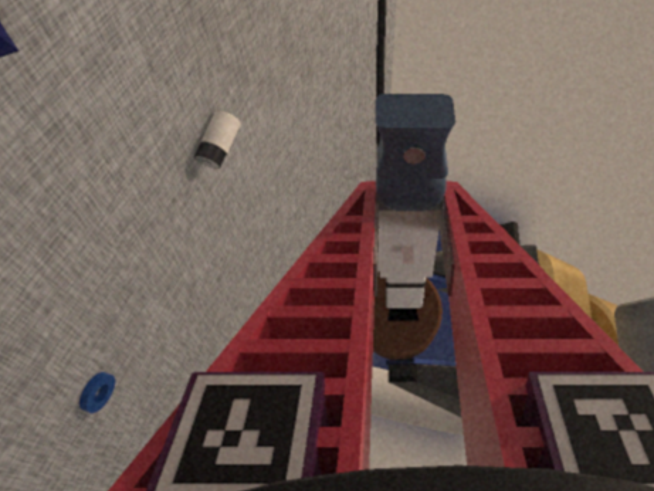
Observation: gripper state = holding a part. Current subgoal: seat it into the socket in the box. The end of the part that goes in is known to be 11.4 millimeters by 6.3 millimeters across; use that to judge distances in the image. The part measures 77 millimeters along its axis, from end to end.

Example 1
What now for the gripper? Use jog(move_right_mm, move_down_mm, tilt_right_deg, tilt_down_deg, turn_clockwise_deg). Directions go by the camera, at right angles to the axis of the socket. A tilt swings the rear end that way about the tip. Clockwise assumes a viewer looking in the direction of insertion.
jog(-0.1, -0.1, -1, 18, 0)
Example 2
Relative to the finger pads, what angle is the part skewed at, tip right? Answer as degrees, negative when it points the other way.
0
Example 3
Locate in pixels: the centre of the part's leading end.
(403, 299)
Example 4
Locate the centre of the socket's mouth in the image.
(403, 312)
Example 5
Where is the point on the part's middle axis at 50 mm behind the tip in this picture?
(409, 198)
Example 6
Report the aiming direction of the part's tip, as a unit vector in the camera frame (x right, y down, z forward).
[-0.01, 0.62, 0.79]
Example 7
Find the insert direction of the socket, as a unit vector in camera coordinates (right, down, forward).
[0.02, 0.35, 0.94]
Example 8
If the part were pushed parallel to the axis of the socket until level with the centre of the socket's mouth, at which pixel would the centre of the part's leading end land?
(403, 312)
